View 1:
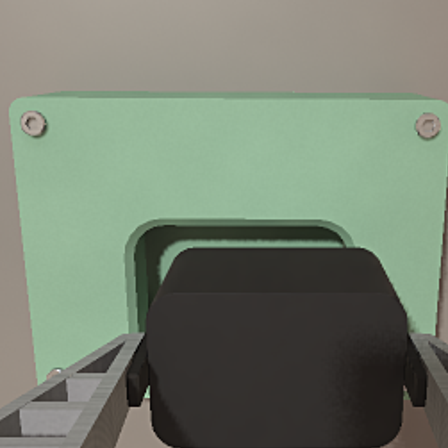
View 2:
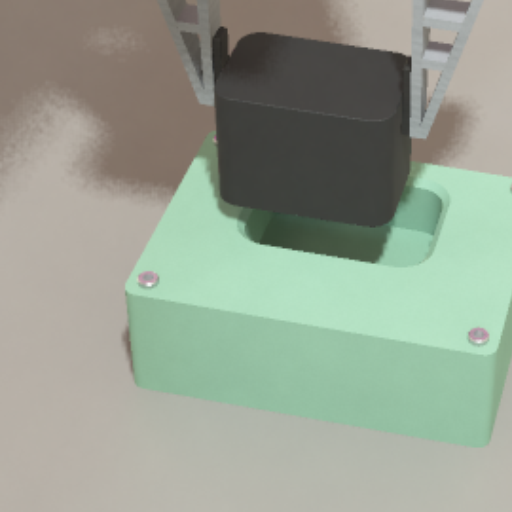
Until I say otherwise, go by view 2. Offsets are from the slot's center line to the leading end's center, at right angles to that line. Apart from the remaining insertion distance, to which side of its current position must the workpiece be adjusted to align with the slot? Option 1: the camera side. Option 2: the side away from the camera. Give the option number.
1
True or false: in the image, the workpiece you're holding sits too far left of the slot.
True
